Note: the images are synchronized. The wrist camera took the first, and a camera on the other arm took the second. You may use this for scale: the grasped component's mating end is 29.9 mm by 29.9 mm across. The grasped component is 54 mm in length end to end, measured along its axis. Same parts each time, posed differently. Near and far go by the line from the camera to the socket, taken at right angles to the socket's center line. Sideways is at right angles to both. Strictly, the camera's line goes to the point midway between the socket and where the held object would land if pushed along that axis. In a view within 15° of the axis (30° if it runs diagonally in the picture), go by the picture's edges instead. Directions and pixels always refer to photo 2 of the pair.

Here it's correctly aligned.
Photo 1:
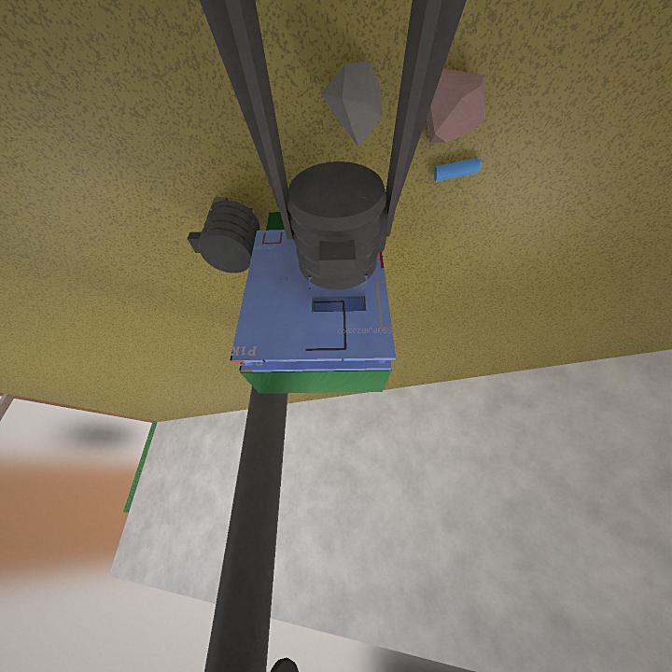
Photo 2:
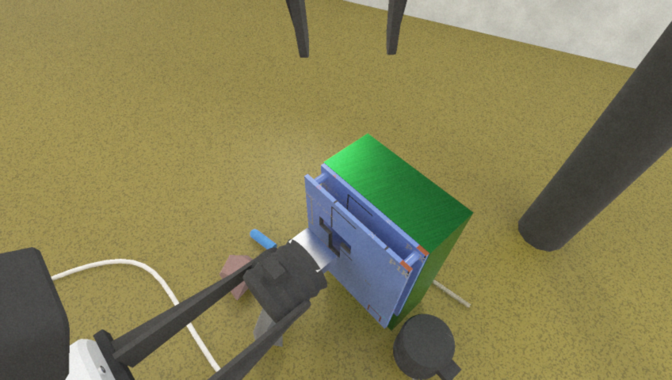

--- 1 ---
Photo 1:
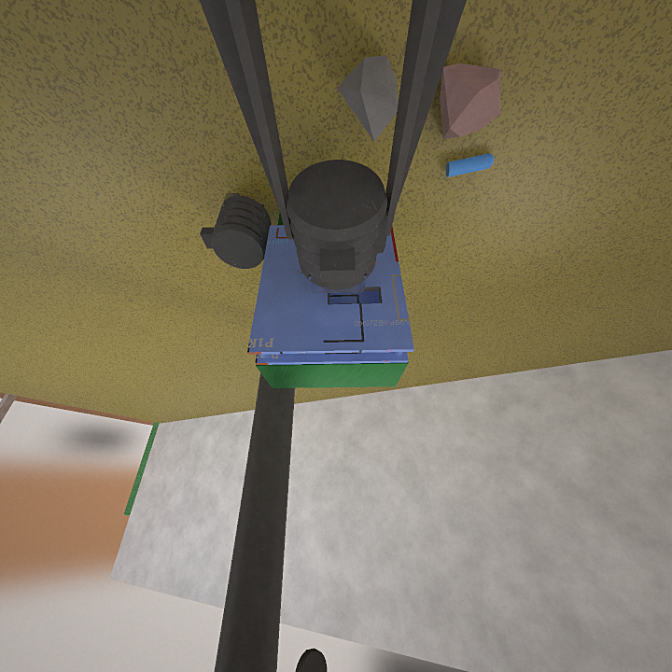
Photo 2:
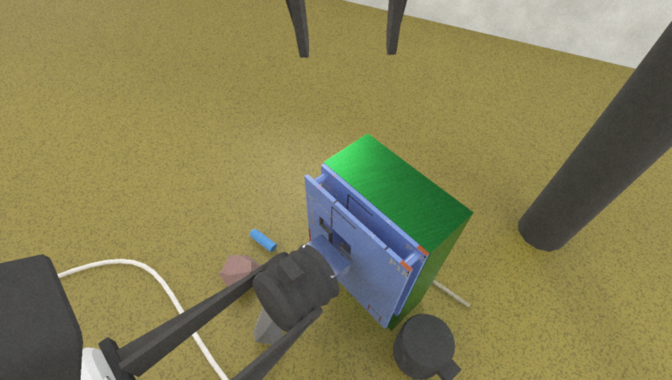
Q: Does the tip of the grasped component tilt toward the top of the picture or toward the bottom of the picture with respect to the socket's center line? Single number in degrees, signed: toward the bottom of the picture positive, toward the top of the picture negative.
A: +3
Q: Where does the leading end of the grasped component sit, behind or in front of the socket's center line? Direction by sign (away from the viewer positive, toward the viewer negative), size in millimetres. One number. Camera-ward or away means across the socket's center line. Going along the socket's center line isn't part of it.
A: -3.4
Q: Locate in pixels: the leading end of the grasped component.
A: [333, 259]
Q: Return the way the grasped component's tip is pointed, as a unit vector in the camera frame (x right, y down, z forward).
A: [0.73, -0.44, 0.52]

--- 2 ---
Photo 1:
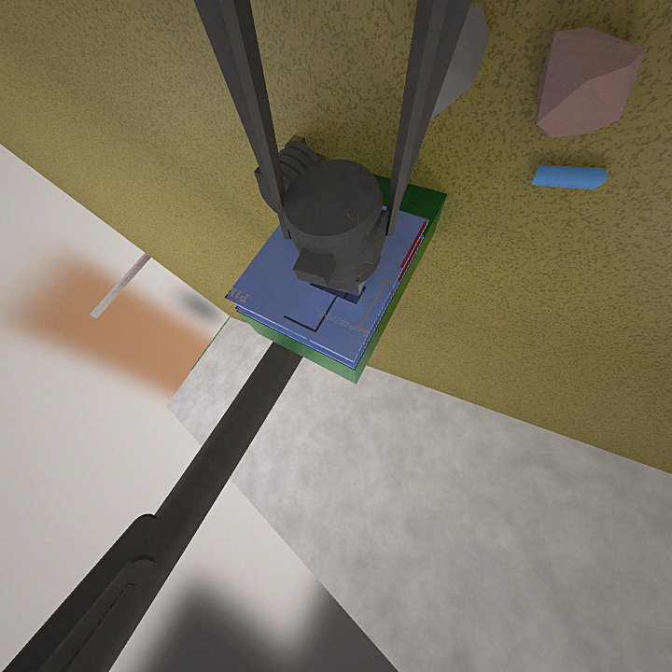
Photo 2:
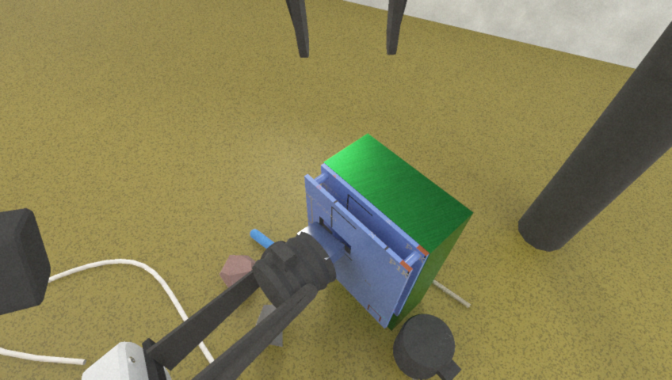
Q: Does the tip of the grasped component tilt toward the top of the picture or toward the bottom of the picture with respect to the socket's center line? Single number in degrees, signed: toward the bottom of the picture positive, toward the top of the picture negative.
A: +2
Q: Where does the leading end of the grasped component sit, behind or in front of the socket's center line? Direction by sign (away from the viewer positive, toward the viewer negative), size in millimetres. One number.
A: +0.2
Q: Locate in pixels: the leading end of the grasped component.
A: [330, 245]
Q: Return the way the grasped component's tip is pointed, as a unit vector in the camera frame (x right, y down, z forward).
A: [0.73, -0.49, 0.48]

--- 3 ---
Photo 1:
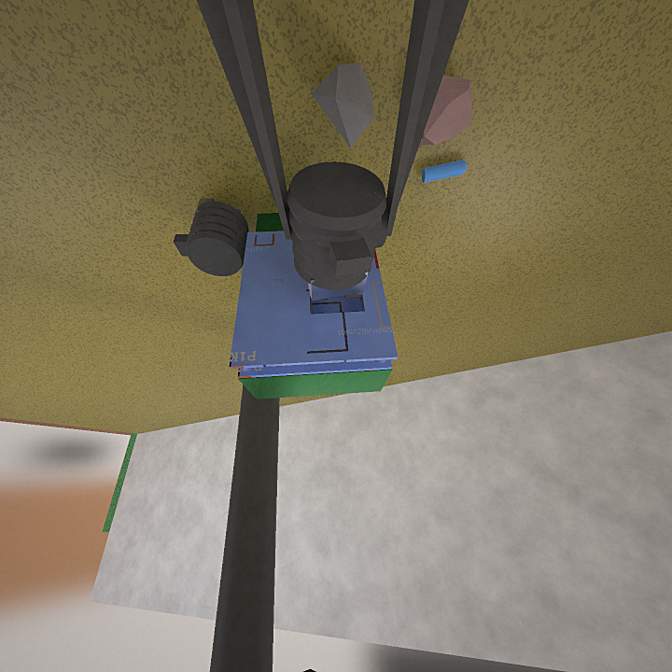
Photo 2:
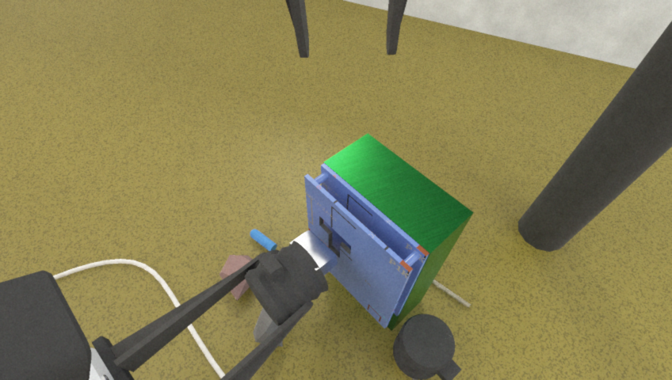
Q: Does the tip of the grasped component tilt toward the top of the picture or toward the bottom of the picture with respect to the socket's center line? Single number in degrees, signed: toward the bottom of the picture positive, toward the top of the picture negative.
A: +2
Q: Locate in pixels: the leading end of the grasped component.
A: [325, 254]
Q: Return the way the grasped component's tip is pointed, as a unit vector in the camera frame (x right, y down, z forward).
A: [0.77, -0.51, 0.39]

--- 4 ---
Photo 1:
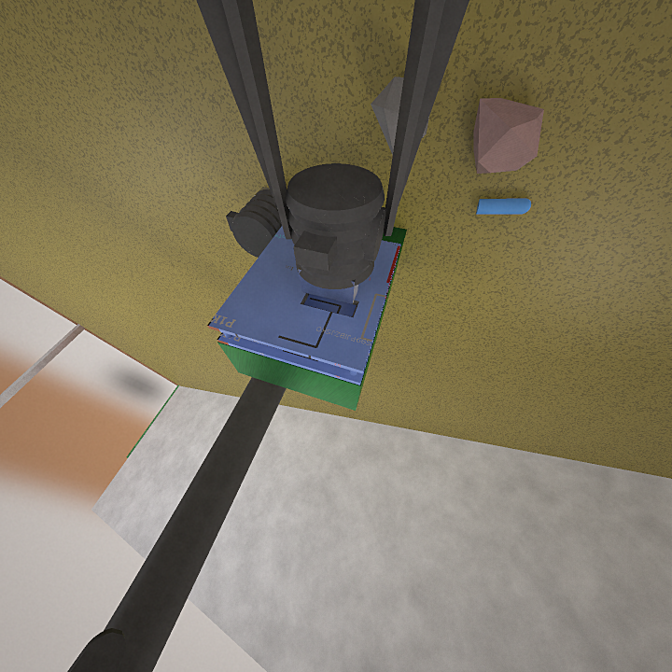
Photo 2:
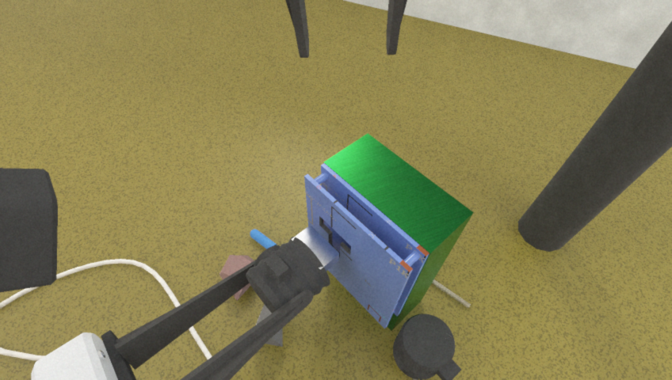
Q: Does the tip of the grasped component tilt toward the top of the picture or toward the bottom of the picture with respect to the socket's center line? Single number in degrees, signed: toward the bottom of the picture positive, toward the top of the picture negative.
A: 0
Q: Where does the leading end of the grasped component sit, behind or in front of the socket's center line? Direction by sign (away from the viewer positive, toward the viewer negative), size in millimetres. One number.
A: -0.2
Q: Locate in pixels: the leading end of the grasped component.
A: [325, 249]
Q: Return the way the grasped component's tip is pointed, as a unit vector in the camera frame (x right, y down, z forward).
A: [0.73, -0.54, 0.41]
